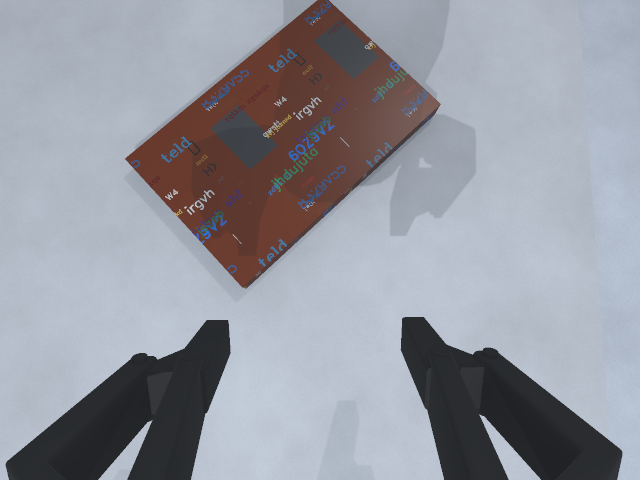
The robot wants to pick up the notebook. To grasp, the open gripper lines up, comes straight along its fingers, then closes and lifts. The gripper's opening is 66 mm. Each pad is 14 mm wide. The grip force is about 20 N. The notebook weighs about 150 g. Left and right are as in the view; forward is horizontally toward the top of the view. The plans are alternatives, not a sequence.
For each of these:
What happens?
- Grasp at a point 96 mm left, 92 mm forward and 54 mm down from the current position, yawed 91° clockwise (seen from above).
It slips out as the fingers close.
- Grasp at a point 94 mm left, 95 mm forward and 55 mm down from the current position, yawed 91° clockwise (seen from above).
It slips out as the fingers close.
